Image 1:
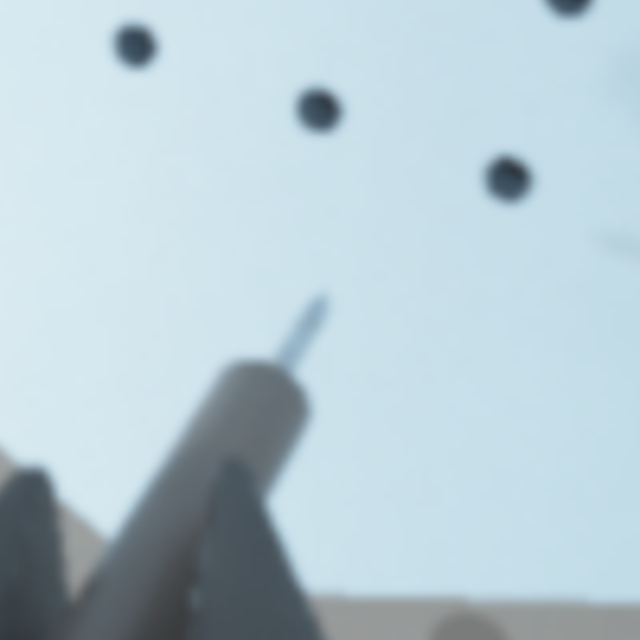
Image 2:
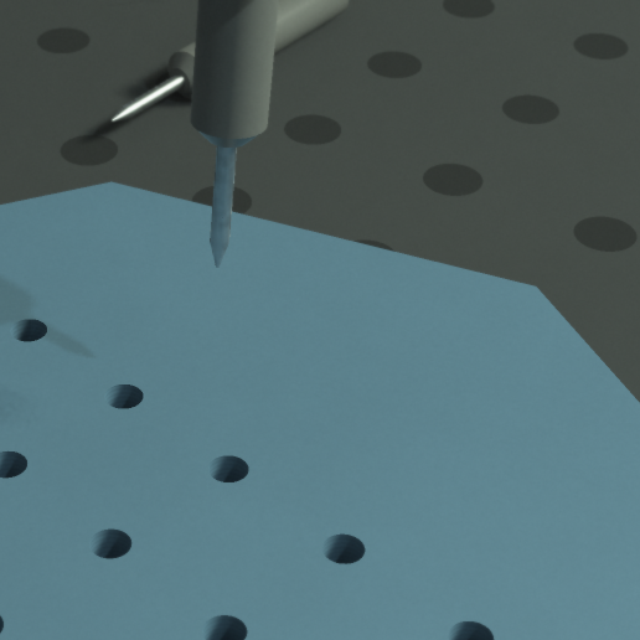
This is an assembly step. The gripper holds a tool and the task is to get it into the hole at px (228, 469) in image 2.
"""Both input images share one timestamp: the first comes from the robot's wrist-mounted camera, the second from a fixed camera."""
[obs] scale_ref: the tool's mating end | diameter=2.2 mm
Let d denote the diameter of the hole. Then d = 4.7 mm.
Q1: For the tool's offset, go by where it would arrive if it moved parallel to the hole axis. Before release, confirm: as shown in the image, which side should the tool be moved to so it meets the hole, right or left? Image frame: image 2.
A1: Right
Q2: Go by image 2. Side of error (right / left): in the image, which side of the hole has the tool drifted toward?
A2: Left
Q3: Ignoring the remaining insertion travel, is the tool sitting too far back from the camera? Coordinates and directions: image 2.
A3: Yes.
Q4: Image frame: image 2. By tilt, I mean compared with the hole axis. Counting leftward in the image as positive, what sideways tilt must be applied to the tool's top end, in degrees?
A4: 3°
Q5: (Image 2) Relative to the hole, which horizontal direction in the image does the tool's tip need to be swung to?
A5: Right
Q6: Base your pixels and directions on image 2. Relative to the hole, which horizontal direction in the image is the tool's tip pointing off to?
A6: Left
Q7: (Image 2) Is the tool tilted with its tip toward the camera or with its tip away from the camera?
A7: It's tilted 6° with its tip toward the camera.
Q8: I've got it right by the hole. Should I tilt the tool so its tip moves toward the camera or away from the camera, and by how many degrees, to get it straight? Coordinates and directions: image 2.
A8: Tip away from the camera, 6°
